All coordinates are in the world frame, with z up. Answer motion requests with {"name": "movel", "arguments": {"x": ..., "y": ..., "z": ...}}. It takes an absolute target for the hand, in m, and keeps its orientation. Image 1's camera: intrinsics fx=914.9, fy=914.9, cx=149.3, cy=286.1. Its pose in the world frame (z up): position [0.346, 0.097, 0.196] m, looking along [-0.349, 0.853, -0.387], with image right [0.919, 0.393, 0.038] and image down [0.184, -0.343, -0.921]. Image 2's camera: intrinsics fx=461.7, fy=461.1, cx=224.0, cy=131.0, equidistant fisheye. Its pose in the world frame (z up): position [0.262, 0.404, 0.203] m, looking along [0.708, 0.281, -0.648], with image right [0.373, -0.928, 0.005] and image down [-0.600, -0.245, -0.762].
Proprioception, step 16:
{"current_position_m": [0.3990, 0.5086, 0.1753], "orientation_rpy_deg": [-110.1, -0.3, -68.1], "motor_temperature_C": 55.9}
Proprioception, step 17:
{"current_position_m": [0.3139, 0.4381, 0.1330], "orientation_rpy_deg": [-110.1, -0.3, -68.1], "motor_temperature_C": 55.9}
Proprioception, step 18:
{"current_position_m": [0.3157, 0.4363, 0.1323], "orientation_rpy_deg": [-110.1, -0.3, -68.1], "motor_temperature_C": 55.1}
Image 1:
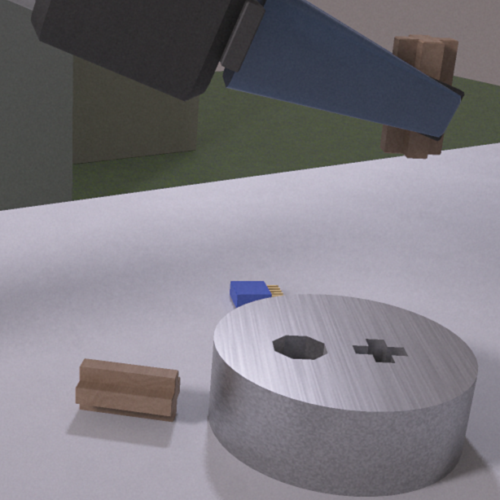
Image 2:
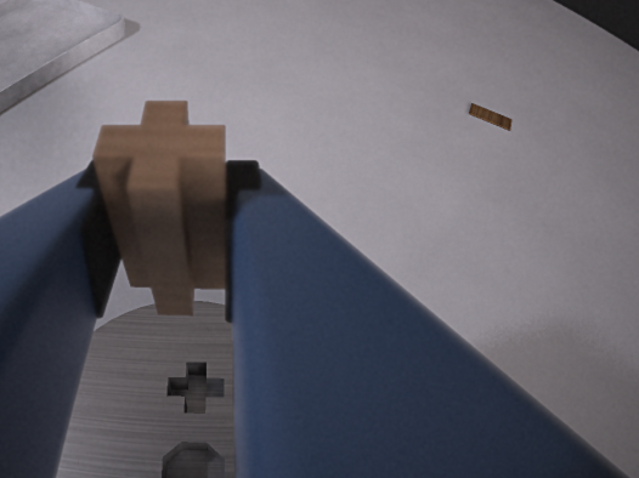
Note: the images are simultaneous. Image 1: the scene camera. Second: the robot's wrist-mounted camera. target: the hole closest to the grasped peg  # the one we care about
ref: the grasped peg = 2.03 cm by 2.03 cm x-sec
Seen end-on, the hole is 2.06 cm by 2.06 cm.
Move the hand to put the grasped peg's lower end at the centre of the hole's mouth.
{"name": "movel", "arguments": {"x": 0.3157, "y": 0.4364, "z": 0.0519}}
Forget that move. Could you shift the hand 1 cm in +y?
{"name": "movel", "arguments": {"x": 0.3157, "y": 0.4463, "z": 0.1323}}
